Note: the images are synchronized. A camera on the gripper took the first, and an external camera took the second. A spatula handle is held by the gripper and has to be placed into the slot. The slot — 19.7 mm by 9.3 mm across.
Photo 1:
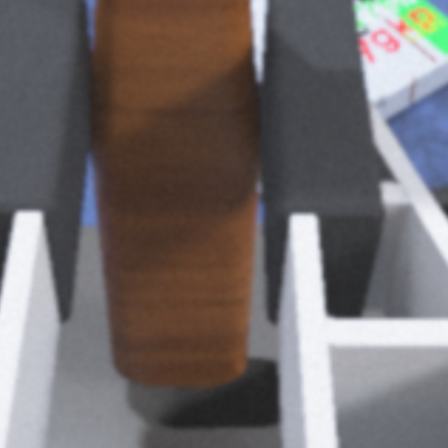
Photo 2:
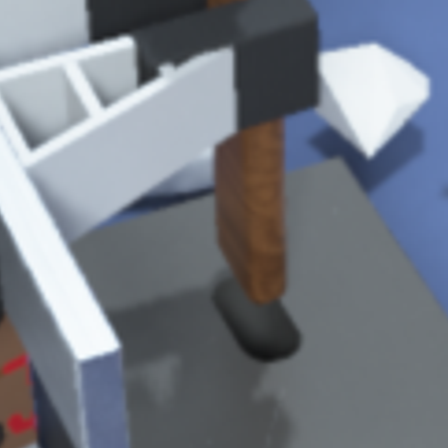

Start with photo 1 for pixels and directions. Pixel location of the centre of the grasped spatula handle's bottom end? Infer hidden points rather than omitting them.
(179, 372)
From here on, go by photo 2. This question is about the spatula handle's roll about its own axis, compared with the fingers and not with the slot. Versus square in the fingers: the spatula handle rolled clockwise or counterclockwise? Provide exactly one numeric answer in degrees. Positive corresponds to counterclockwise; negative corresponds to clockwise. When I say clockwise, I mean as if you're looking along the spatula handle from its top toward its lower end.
0
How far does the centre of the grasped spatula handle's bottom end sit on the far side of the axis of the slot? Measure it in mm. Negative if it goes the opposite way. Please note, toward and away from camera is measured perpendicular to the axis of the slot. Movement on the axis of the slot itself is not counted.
5.4
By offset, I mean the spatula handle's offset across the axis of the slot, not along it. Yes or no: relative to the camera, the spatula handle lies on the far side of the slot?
Yes
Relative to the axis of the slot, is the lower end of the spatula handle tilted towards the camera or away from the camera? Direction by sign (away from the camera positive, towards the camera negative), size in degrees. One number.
2
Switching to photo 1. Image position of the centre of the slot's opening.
(220, 392)
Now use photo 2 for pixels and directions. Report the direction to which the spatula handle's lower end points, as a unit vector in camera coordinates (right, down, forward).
[0.02, 0.70, 0.71]
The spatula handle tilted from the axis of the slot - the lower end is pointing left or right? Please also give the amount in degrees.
1 degree left
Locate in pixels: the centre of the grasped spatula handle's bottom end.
(252, 281)
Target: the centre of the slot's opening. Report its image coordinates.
(256, 318)
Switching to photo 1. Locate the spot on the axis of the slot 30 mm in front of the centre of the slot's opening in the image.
(214, 259)
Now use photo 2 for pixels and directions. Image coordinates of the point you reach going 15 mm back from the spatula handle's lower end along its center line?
(250, 208)
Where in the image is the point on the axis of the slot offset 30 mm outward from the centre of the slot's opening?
(249, 163)
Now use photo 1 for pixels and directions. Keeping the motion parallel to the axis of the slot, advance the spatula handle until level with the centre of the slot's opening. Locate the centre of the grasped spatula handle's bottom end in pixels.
(180, 381)
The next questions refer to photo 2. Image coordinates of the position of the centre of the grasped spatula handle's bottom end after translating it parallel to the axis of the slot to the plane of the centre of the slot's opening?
(252, 293)
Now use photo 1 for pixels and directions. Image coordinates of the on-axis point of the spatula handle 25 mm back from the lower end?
(177, 262)
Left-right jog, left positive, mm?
-5.0 mm
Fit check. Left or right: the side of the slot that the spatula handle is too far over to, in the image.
Left
